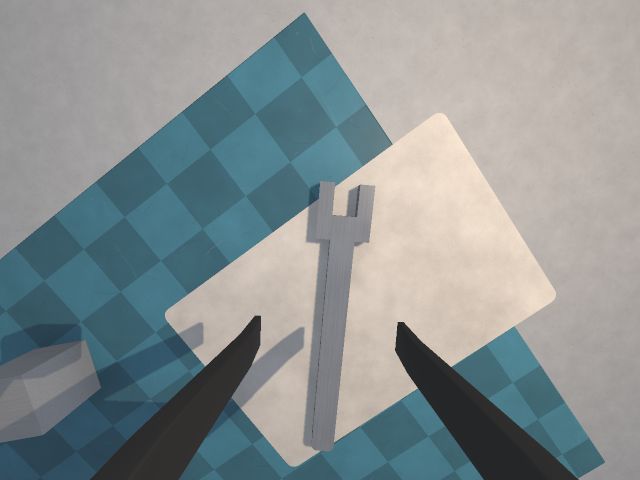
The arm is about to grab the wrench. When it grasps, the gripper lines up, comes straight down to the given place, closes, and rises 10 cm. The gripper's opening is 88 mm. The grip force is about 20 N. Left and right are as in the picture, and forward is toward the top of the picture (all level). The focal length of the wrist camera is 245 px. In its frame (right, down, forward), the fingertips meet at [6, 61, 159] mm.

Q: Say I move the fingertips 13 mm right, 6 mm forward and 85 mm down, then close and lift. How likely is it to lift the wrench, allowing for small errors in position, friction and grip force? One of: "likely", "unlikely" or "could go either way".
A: could go either way

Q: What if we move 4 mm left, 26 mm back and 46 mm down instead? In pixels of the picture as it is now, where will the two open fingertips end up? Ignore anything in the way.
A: [269, 333] and [373, 337]

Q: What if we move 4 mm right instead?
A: [266, 330] and [401, 336]

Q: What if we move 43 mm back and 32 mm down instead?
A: [271, 362] and [381, 366]

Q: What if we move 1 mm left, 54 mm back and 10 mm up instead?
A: [257, 418] and [395, 424]

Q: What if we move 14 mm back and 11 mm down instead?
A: [265, 342] and [390, 348]

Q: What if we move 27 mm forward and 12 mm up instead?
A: [254, 296] and [404, 303]

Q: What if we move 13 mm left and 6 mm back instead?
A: [241, 339] and [376, 344]
